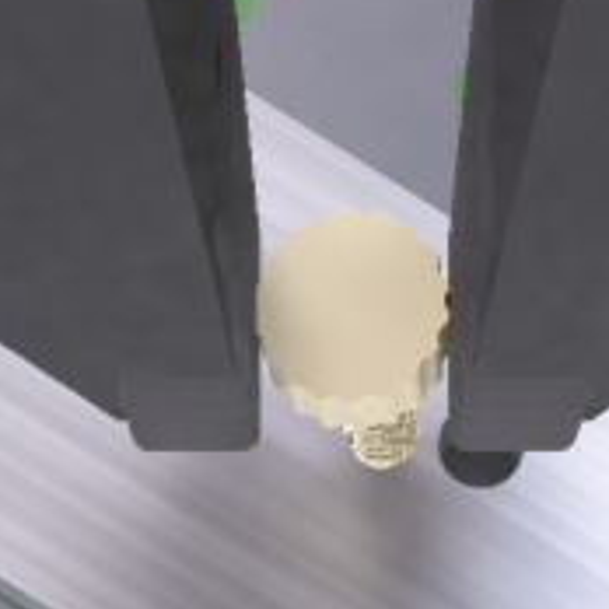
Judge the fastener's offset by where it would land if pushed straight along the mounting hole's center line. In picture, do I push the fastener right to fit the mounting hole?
Yes
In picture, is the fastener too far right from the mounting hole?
No
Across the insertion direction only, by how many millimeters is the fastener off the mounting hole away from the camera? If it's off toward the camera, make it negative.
-1.0 mm
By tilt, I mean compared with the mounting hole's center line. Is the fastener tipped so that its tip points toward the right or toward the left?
Its tip points toward the right.
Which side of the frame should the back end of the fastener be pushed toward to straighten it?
Right
